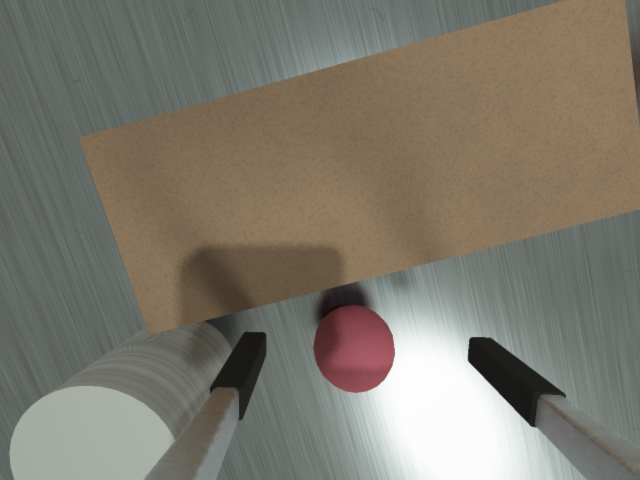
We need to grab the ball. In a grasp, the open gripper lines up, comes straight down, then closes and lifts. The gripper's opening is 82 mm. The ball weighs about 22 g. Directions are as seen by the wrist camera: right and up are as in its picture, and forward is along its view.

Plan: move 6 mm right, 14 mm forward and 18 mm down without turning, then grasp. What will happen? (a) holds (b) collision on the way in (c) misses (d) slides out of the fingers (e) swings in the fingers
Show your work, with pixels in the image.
Open fingertips: (285, 372) and (462, 376)
Their height above the table: 35 mm
Way in: clear.
The fingers overlap it by 6 mm from their tips.
They meet a corner or a slope.
That's too steep for friction to hold.
Answer: d
